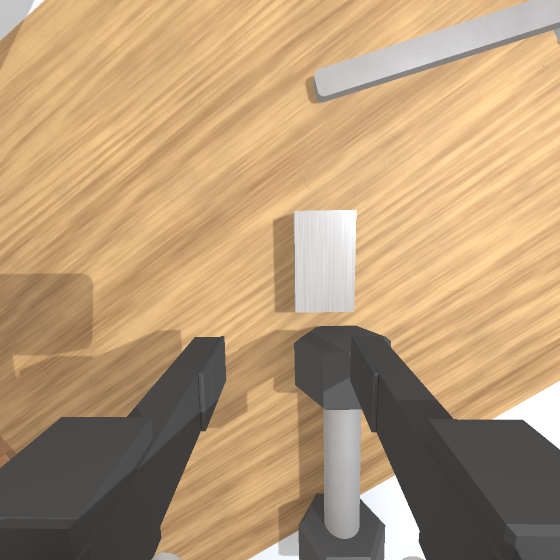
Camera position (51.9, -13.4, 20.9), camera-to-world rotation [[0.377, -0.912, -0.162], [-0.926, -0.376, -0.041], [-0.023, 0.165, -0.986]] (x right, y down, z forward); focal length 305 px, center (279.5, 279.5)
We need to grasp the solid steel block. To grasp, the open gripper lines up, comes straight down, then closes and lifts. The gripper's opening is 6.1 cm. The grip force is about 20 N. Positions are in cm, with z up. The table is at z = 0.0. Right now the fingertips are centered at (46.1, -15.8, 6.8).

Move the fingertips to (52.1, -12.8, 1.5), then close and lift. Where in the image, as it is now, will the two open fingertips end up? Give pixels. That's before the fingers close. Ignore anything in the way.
(231, 223) and (328, 222)

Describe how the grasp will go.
A finger hits the solid steel block on the way in.

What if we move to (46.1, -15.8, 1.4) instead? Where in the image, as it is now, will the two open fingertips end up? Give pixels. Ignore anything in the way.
(242, 324) and (334, 324)

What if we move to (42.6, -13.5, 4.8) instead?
(173, 382) and (280, 383)

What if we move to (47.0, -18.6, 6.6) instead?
(285, 362) and (409, 363)

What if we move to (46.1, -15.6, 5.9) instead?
(226, 349) and (344, 349)

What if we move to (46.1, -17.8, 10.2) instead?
(258, 415) and (418, 416)

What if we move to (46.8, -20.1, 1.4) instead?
(305, 338) and (397, 338)

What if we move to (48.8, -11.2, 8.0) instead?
(144, 278) and (284, 277)

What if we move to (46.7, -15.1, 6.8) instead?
(216, 342) and (342, 342)
